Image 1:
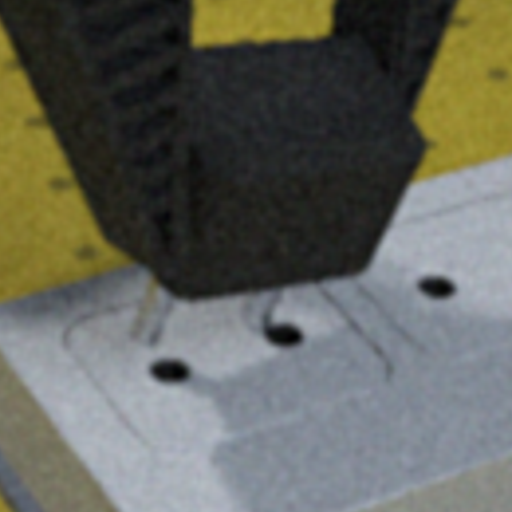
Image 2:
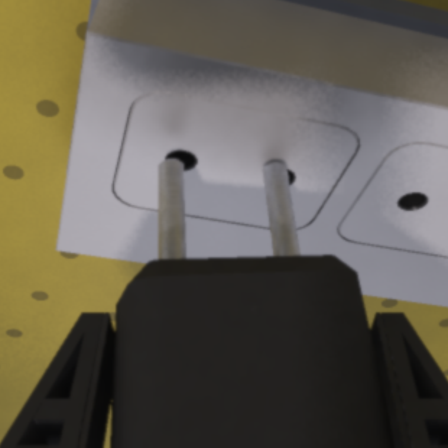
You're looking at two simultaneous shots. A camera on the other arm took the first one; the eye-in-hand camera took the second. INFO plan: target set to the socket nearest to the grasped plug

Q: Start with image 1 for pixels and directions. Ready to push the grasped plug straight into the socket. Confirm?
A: Not yet. Tilt the grasped plug's rear end 15° left and 8° away from the camera, pivoting on its tip. Move the grasped plug 4.2 mm right and 2.2 mm towards the camera. Then push it straight in.
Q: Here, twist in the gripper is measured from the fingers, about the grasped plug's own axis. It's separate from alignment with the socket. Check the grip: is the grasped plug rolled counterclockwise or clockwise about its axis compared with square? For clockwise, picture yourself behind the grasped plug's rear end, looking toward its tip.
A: Clockwise
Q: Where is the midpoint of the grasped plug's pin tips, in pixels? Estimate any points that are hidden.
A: (200, 328)
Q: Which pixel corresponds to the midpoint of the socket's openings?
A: (228, 353)
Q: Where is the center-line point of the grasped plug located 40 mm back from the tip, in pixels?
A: (289, 110)
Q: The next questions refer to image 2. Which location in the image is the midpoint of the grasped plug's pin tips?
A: (223, 164)
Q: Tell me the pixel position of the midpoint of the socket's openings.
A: (231, 169)
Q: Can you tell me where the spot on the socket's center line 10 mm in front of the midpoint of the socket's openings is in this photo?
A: (231, 218)
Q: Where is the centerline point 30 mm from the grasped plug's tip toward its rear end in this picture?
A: (240, 368)
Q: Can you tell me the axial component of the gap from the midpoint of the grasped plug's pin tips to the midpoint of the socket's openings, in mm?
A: 2.3 mm
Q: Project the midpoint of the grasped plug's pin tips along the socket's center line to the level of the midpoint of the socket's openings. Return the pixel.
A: (223, 153)
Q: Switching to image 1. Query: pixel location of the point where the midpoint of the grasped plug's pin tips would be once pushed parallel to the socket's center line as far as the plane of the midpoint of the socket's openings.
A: (200, 342)
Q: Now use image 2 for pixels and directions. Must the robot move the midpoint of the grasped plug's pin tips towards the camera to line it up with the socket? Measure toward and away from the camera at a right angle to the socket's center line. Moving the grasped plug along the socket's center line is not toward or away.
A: No
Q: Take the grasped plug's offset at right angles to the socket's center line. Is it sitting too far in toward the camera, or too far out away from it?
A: Too far in toward the camera
